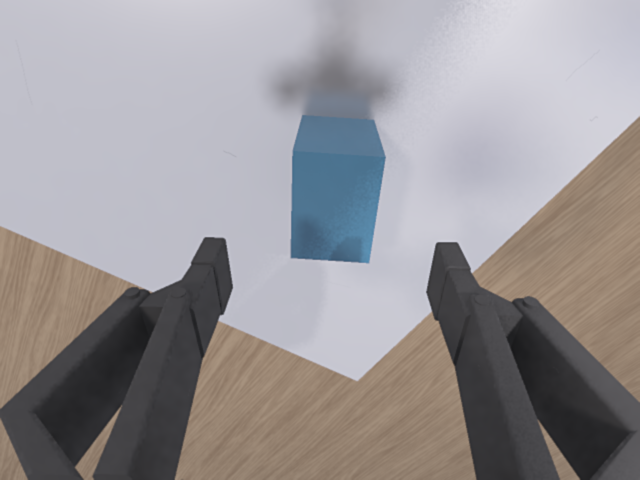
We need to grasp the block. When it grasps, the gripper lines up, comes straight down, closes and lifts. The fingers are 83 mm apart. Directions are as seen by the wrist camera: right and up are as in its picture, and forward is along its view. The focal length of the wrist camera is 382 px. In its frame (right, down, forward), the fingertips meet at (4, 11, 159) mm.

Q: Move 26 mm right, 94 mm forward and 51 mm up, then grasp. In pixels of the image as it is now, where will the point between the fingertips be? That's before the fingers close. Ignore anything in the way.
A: (365, 179)

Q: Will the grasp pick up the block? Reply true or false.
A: false

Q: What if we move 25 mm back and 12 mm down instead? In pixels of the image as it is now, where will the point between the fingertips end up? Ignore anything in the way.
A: (331, 304)

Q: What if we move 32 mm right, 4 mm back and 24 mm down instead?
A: (409, 325)
